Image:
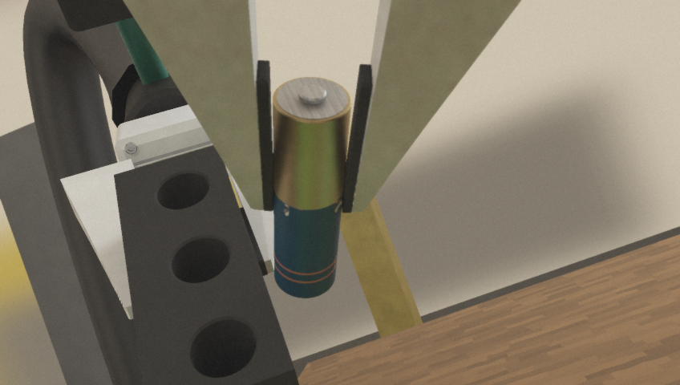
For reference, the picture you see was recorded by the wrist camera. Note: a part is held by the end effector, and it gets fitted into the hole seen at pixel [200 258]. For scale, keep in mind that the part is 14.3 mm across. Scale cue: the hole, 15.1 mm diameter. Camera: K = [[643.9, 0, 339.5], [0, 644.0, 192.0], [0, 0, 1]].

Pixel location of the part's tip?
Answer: (304, 274)

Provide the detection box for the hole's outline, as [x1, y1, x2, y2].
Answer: [170, 236, 229, 281]

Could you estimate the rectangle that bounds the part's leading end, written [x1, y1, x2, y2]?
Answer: [274, 251, 335, 299]

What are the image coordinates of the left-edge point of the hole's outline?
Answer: (171, 267)

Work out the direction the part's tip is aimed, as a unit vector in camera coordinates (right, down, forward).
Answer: [-0.06, 0.73, 0.68]

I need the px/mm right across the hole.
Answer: 4.0

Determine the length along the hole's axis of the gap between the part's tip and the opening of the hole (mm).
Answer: 4.9 mm

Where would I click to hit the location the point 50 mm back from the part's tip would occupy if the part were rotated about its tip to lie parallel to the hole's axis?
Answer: (266, 99)

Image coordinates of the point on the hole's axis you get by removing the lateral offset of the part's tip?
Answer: (195, 245)

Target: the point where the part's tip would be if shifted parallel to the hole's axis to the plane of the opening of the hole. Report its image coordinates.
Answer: (307, 287)

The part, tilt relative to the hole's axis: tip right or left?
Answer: Left

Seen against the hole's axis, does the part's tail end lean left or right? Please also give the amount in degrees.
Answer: Right, 9°

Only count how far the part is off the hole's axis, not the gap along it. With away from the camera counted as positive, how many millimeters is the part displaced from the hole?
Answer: -20.0 mm

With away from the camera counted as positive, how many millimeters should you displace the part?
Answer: 20.0 mm

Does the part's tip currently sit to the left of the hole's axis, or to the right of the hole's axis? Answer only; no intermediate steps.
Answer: Right

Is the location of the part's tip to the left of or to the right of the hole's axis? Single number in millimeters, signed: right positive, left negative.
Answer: 22.9
